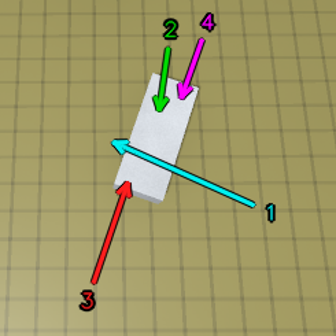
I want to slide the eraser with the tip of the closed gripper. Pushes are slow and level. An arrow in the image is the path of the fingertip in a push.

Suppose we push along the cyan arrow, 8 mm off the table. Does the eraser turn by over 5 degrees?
Yes
